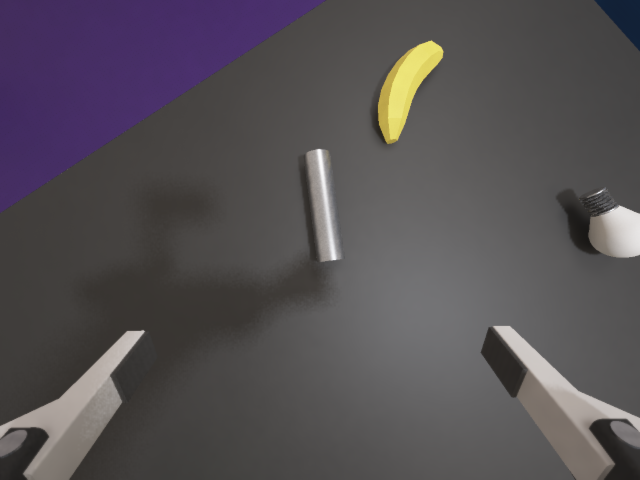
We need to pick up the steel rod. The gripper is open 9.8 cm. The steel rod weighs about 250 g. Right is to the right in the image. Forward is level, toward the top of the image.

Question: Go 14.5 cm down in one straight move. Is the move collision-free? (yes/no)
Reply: no
